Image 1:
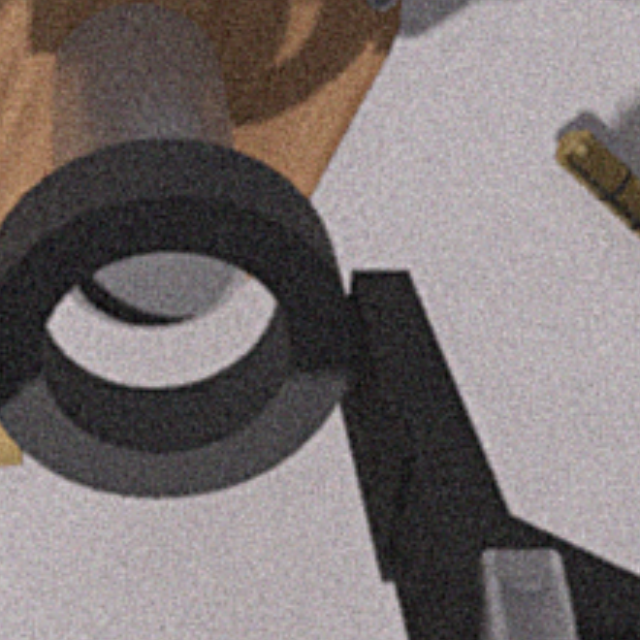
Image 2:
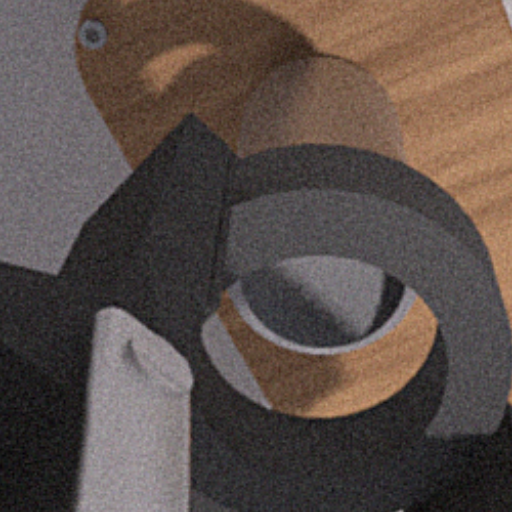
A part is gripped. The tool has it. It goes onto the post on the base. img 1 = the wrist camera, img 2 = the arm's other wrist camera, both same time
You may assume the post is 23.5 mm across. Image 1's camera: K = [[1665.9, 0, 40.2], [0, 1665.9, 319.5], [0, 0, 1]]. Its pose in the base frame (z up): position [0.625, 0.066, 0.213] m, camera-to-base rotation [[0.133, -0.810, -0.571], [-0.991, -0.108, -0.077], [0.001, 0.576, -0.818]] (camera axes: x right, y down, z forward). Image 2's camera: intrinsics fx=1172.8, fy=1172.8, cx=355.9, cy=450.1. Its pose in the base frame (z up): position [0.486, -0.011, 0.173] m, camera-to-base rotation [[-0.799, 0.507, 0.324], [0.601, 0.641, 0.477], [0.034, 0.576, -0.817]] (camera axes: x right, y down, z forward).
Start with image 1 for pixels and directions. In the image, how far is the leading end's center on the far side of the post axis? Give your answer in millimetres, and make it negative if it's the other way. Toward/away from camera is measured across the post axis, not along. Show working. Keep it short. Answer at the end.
Image 1: leading end at (158, 293), post at (154, 258)
Image 2: leading end at (318, 317), post at (324, 275)
Let g be the gap along the axis, d the offset away from image 1's camera, and s the offset to the right in image 1
s ≈ 0.1 mm
In image 1 it looks 3.9 mm out along the axis: 0.55 g + 0.84 d = 3.9
In image 2 it looks 4.6 mm out along the axis: 0.45 g - 0.7 d - 0.56 s = 4.6
Solving: g = 8.7 mm, d = -1.1 mm
So: -1.1
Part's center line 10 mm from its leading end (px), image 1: (164, 346)
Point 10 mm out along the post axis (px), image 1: (159, 307)
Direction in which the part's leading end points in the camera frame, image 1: [0.00, -0.58, 0.82]
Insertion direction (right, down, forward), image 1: [0.00, -0.58, 0.82]
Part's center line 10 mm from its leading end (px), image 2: (319, 364)
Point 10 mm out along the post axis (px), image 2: (325, 317)
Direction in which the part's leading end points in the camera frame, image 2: [-0.03, -0.57, 0.82]
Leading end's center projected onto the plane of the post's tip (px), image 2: (317, 281)
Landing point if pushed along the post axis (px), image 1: (154, 251)
